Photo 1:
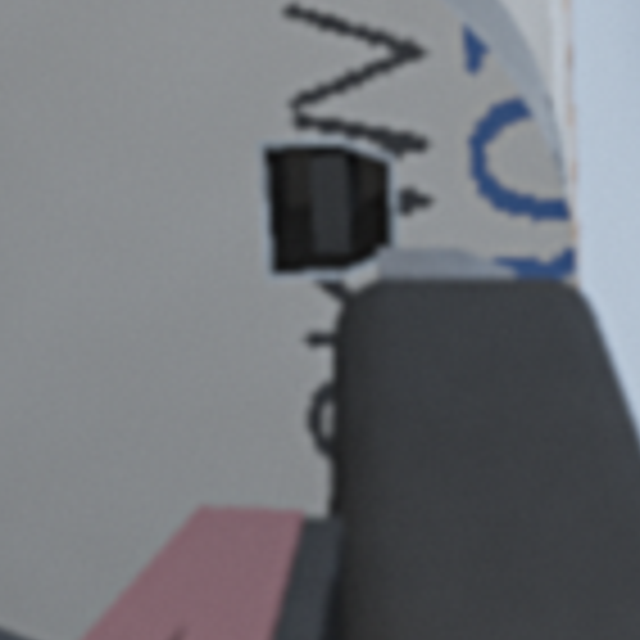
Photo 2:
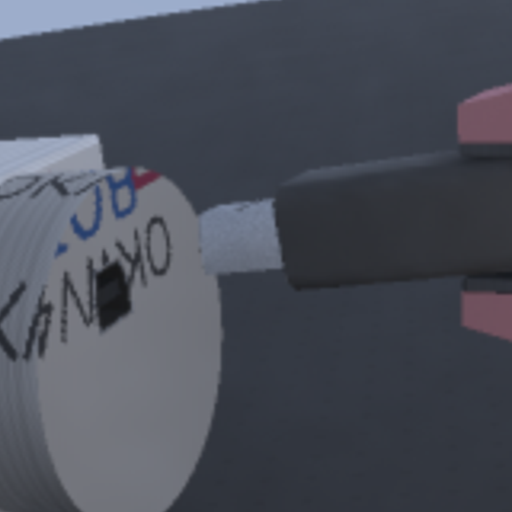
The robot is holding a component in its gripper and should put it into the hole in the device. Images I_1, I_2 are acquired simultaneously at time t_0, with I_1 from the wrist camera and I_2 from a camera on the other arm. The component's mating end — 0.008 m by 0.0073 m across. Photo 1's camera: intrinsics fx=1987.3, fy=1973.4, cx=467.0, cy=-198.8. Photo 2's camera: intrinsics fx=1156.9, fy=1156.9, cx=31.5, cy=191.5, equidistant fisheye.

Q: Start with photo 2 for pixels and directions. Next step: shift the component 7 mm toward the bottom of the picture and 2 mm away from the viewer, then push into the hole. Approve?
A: No. Tilt the component's tail end 5° toward the bottom of the picture, pivoting on its tip. Roll it 5° anticlockwise, as seen from its tail end. Then make that move, and guide it straight in.
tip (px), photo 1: (444, 317)
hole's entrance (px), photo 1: (329, 208)
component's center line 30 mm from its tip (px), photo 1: (500, 628)
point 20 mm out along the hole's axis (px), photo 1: (301, 345)
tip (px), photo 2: (213, 238)
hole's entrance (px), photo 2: (111, 293)
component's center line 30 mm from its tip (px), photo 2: (443, 212)
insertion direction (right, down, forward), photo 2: [-0.82, 0.03, 0.58]
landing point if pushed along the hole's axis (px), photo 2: (105, 240)
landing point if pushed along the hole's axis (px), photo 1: (448, 213)
